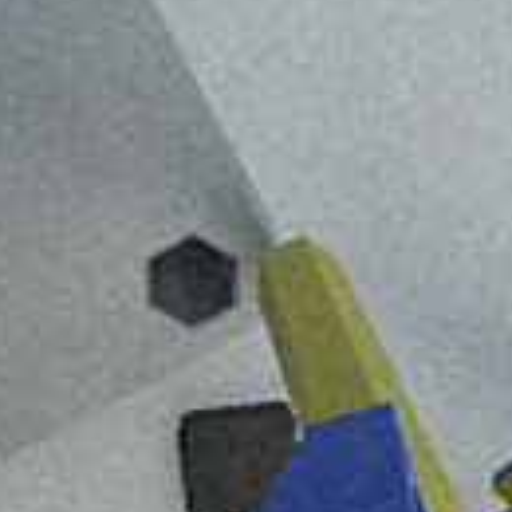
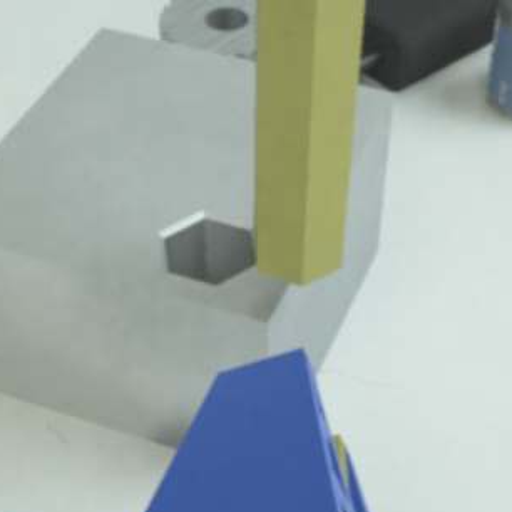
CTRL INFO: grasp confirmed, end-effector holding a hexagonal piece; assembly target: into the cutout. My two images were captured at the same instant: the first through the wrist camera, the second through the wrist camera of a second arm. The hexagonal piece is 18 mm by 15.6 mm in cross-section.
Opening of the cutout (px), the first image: [192, 284]
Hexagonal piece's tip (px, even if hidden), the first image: [297, 276]
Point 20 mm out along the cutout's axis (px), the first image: [201, 326]
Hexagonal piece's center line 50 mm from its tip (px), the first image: [344, 393]
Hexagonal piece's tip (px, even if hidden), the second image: [297, 255]
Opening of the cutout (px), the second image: [209, 247]
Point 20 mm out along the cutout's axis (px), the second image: [206, 165]
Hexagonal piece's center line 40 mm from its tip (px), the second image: [305, 66]
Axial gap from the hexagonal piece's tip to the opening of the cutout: 8.8 mm
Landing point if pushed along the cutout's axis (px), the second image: [295, 290]
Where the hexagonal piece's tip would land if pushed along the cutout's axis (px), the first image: [290, 259]

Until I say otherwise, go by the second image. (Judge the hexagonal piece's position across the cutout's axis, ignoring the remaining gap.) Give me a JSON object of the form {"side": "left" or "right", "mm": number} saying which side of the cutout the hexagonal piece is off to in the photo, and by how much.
{"side": "right", "mm": 16.8}

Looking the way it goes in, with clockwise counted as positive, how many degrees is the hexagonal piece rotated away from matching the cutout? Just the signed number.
+4

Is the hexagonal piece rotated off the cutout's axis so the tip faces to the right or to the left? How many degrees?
Left, 1 deg

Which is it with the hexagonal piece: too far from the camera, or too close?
Too close to the camera, 12.4 mm.

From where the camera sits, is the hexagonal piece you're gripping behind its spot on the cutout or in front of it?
In front

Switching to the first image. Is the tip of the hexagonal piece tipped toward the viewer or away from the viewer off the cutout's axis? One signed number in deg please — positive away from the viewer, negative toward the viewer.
1
